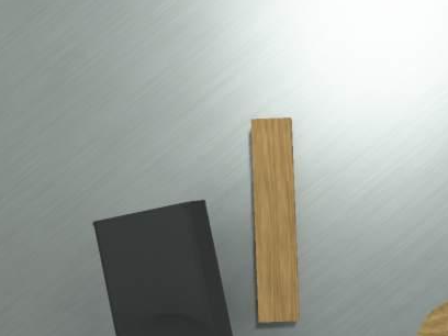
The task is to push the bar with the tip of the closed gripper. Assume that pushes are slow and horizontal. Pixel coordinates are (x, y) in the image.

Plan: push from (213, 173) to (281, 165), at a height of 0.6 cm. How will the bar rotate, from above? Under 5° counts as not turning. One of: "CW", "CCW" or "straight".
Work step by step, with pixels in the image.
In the image, it goes mostly right.
The center of mass is at (275, 218).
The push's line passes above the center of mass.
Pushing right, above the center of mass, turns it clockwise.
Answer: CW
